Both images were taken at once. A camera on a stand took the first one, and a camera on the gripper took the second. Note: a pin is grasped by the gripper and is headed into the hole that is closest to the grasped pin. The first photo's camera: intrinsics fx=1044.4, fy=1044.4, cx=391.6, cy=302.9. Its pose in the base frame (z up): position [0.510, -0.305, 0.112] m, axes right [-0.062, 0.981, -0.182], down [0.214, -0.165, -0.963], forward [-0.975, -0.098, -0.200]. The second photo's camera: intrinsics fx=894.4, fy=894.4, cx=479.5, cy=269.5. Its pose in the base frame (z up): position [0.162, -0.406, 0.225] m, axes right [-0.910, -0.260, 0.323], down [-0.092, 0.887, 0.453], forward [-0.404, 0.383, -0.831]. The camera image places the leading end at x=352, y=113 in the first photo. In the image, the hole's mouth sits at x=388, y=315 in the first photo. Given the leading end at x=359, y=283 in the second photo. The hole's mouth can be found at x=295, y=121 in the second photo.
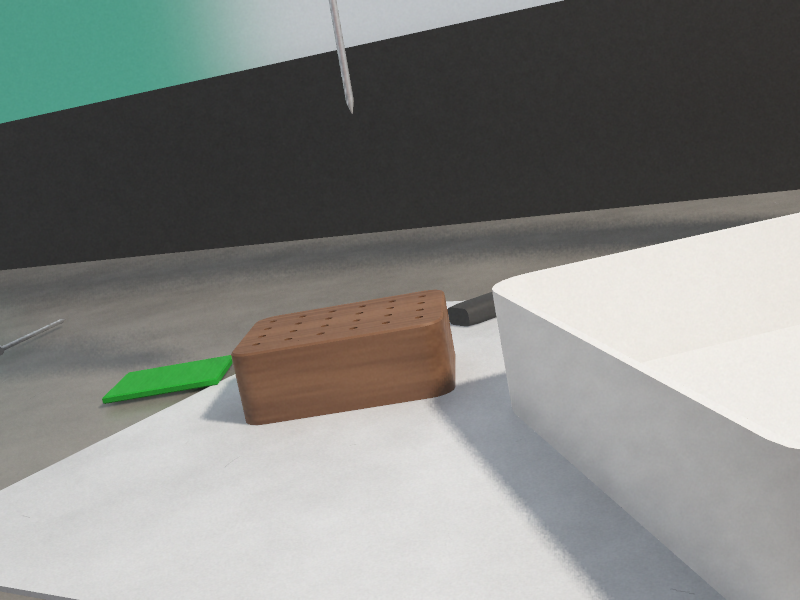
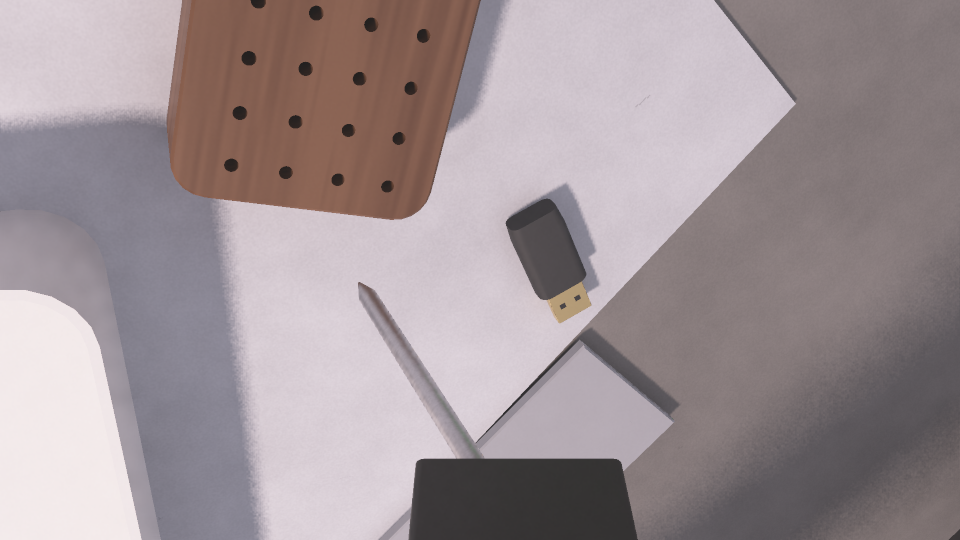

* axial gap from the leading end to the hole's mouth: 77 mm
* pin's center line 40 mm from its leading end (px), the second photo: x=459, y=441
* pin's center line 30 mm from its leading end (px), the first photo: x=337, y=31
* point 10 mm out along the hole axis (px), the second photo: x=302, y=136
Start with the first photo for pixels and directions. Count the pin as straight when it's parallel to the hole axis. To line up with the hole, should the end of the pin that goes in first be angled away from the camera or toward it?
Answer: away
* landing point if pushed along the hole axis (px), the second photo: x=287, y=125
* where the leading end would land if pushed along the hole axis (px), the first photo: x=390, y=315
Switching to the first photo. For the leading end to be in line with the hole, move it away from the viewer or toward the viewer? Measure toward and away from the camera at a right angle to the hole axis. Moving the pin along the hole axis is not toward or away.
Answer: away
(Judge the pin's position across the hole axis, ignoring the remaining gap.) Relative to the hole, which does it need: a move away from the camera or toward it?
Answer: away
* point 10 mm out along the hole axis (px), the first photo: x=383, y=290
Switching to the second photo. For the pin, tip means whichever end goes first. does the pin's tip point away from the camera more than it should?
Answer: no
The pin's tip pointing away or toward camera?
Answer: toward
